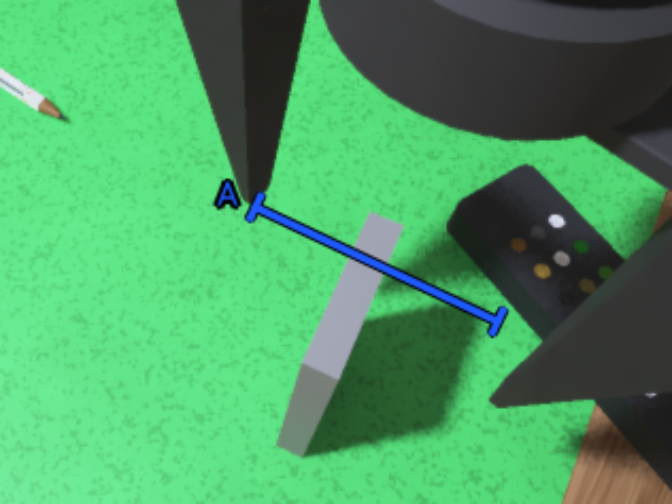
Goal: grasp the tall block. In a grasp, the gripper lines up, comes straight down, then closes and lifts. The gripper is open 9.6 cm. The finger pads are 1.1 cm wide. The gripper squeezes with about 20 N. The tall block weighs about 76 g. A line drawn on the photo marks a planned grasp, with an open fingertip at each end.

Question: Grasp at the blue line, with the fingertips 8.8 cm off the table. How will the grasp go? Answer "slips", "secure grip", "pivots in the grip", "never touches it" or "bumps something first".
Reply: secure grip
